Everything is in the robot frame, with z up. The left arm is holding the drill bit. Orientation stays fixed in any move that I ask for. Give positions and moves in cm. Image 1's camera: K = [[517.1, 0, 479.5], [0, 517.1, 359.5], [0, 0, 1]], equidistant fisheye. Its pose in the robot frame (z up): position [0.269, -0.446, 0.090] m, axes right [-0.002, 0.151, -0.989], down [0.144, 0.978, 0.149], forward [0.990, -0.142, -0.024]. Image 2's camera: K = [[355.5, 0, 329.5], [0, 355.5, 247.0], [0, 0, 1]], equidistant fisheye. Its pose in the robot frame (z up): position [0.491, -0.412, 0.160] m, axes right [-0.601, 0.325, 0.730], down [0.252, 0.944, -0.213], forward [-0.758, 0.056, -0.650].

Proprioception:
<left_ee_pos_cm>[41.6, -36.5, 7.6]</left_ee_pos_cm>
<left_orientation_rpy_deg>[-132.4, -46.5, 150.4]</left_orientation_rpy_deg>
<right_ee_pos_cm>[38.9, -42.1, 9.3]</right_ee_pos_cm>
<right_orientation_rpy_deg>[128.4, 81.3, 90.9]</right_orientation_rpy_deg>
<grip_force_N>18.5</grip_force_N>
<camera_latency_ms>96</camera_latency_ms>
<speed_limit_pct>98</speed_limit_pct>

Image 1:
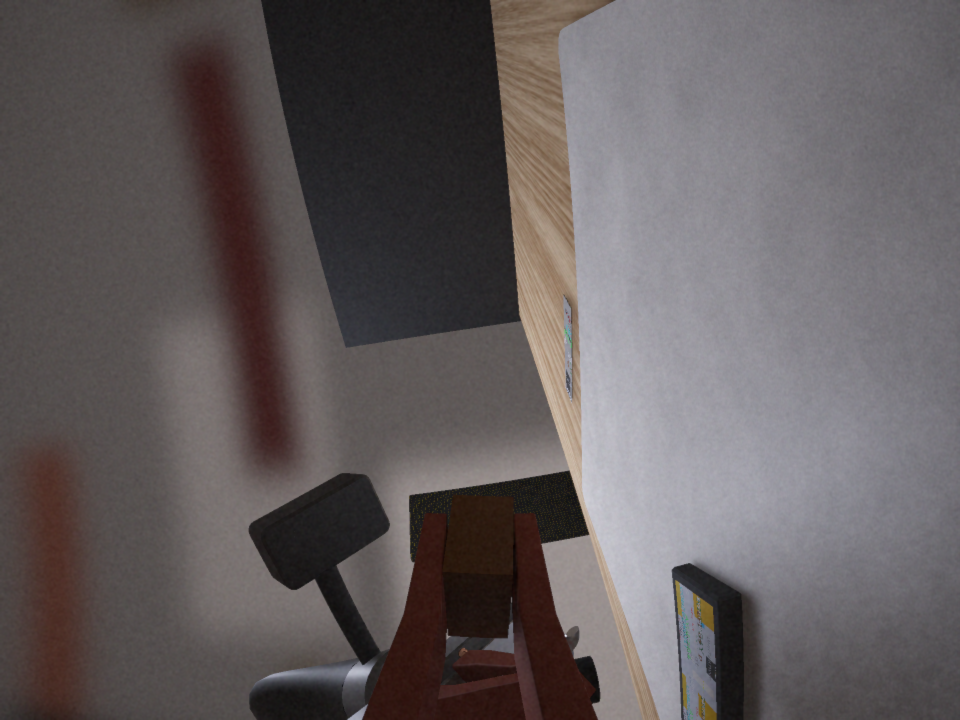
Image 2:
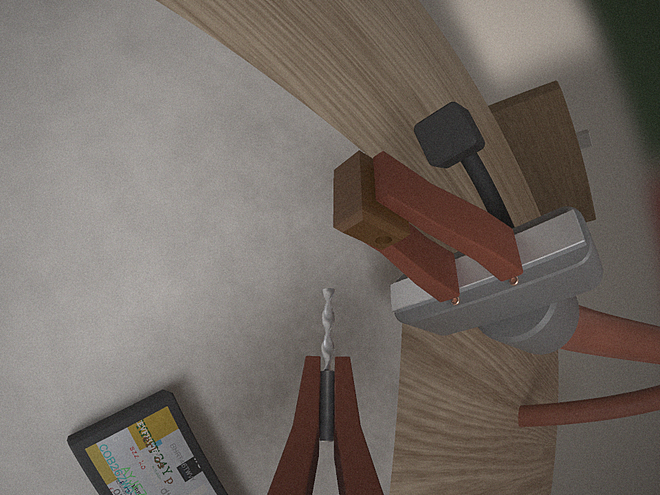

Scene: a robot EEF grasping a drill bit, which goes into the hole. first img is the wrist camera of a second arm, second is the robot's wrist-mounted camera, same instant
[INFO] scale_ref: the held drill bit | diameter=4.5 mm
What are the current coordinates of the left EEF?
[41.6, -36.5, 7.6]
